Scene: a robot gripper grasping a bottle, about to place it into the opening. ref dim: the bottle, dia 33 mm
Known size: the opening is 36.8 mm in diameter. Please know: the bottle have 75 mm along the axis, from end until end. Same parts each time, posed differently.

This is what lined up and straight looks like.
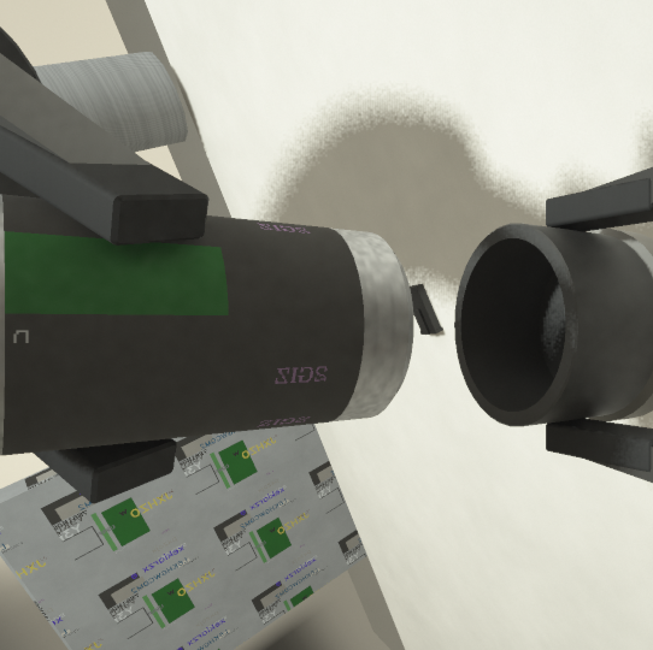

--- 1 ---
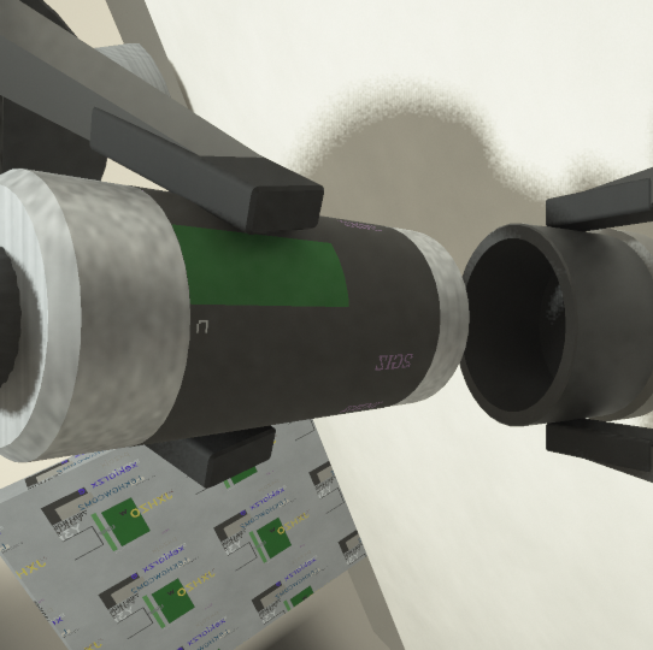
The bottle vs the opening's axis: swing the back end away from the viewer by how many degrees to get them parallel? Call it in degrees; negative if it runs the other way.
16

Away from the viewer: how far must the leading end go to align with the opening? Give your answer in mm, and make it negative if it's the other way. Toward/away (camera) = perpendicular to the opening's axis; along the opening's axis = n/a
-3.2
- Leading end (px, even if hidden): [410, 316]
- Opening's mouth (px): [508, 324]
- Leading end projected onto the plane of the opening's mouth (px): [499, 317]

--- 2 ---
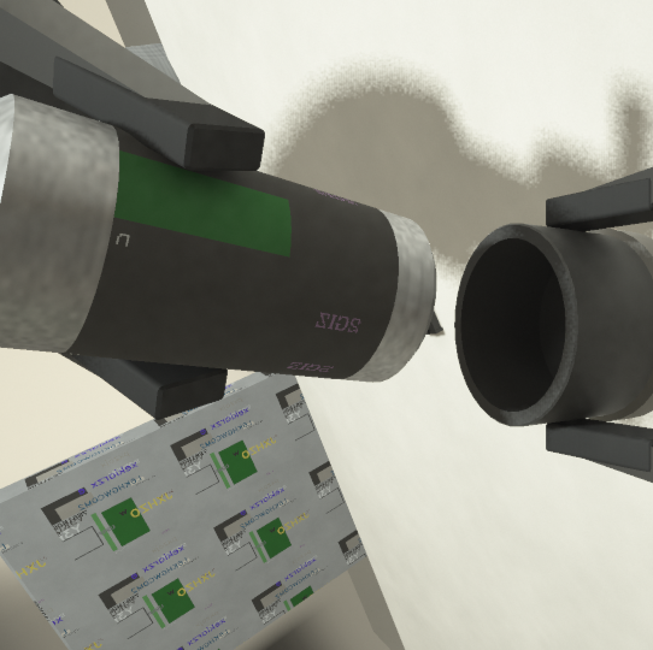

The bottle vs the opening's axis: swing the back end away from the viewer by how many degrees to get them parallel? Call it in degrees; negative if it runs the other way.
5

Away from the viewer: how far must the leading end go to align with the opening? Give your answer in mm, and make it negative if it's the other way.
-8.9
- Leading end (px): [392, 300]
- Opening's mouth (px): [508, 324]
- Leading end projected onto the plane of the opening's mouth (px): [484, 303]

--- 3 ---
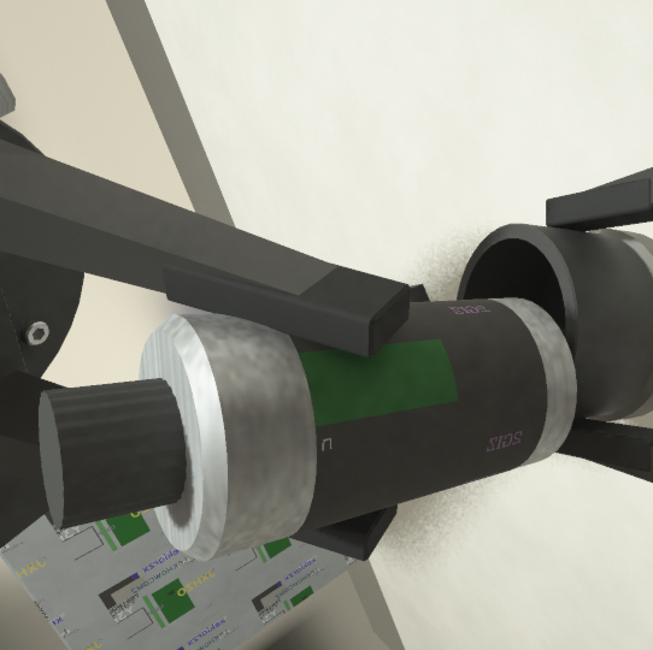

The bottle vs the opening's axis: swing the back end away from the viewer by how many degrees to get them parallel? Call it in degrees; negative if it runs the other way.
3

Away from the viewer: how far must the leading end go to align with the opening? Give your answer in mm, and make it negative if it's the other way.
7.0
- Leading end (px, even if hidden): [524, 379]
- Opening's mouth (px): [508, 324]
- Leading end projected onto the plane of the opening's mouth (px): [530, 378]

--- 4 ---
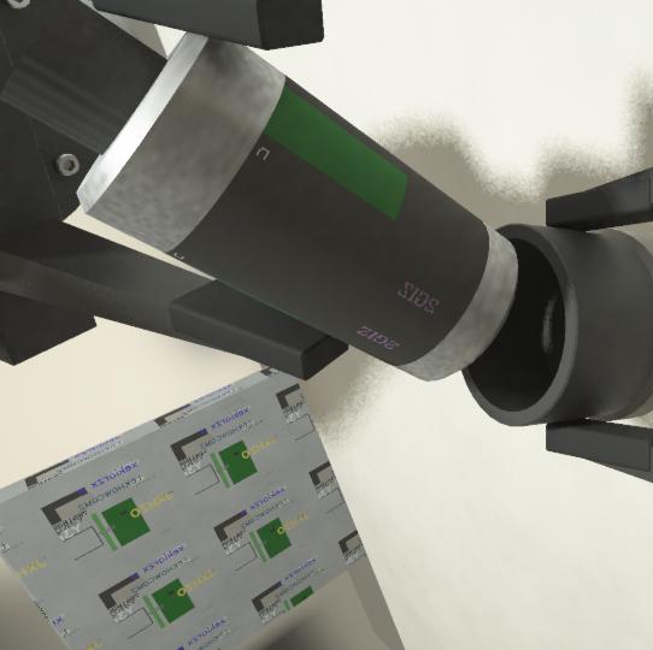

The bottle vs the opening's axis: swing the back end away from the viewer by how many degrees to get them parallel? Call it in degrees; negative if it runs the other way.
1

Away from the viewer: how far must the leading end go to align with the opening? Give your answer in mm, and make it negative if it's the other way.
-1.2
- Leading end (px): [466, 310]
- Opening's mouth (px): [508, 324]
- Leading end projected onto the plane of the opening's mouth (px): [504, 311]

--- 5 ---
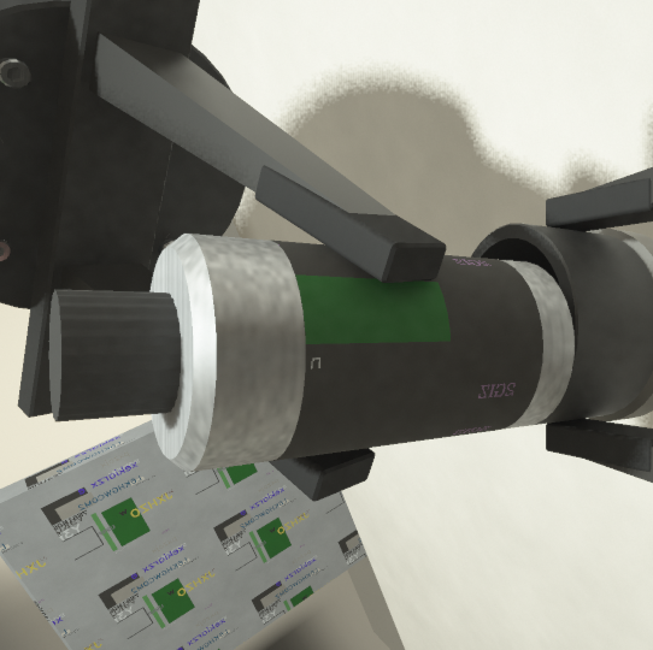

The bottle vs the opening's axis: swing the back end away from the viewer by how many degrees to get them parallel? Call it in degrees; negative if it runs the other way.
0

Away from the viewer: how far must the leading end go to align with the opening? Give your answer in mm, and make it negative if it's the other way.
6.8
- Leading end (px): [526, 343]
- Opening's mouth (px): [508, 324]
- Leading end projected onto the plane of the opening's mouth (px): [528, 343]

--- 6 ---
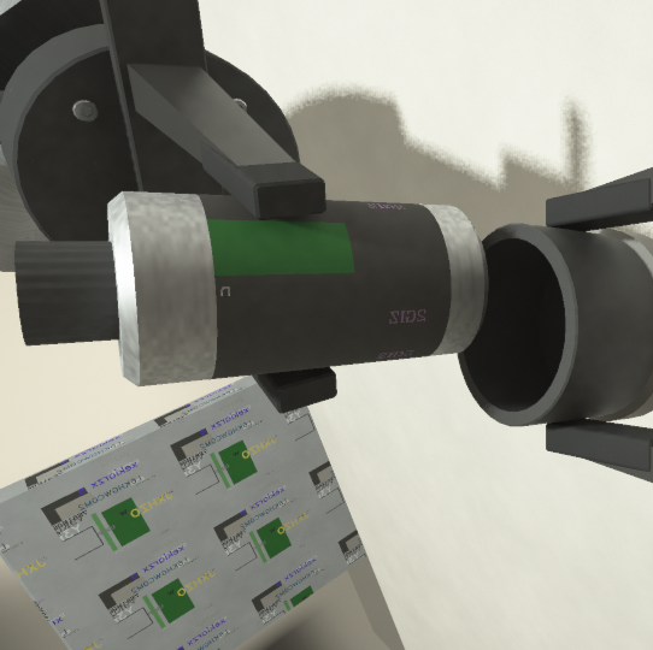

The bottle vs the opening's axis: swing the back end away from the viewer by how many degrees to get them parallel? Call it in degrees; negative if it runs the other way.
-6

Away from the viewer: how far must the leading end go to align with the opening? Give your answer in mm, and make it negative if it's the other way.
-15.6
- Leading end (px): [456, 280]
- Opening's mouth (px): [508, 324]
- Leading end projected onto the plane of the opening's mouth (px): [468, 280]
